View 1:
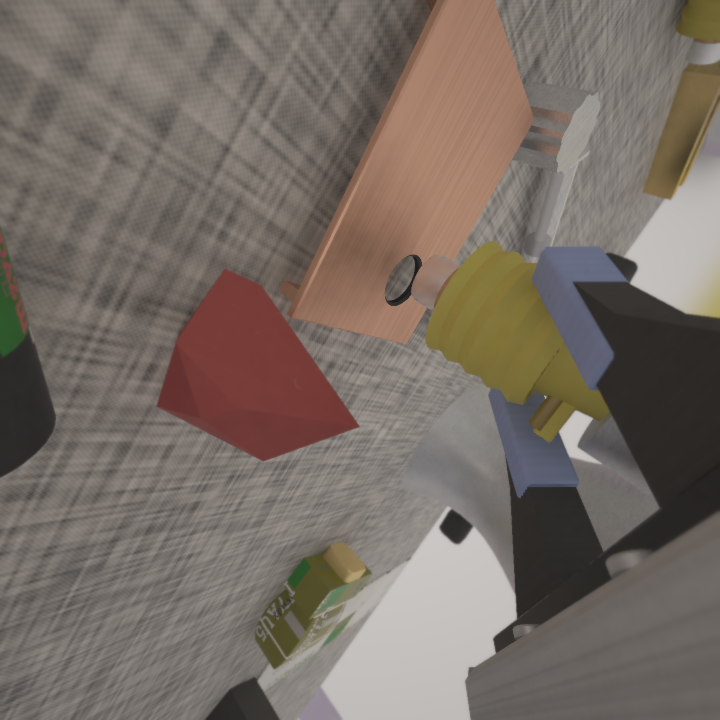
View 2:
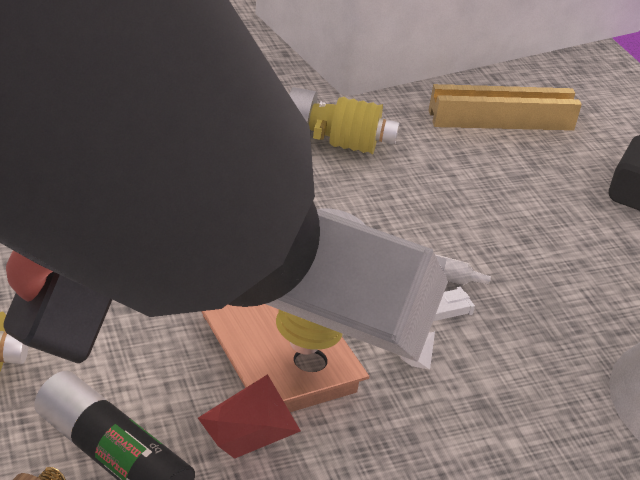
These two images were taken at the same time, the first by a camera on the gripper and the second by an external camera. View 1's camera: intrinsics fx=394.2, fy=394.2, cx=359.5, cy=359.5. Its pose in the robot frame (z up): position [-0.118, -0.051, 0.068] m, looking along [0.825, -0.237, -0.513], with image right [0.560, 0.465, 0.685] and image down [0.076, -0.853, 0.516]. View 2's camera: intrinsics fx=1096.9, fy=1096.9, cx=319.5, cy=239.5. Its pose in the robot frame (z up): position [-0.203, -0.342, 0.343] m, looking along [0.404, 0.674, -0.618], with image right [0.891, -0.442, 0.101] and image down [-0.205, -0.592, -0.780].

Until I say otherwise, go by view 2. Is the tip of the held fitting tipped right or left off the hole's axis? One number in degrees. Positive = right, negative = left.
-6.1
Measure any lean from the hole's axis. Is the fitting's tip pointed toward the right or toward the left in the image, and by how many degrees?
Toward the left, 6.1°
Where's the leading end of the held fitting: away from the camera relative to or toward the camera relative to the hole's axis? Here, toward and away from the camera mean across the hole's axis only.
away
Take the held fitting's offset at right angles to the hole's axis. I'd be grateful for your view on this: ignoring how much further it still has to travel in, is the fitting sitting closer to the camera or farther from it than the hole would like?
farther
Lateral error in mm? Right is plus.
-3.6 mm
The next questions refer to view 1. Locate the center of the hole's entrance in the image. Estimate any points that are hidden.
(404, 281)
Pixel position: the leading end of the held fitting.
(426, 276)
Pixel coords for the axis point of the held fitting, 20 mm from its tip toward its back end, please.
(495, 317)
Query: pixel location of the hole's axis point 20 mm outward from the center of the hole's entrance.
(466, 315)
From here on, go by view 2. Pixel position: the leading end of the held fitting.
(304, 344)
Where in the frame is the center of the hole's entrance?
(310, 359)
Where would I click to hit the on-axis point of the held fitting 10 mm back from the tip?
(308, 327)
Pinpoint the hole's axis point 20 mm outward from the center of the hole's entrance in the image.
(315, 325)
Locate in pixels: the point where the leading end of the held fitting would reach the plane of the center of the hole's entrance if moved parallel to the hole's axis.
(302, 355)
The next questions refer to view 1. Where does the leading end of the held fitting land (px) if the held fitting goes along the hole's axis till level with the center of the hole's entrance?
(407, 266)
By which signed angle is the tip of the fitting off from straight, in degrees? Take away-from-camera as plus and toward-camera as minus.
-6.0°
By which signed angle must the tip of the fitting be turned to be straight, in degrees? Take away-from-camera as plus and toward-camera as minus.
+6.0°
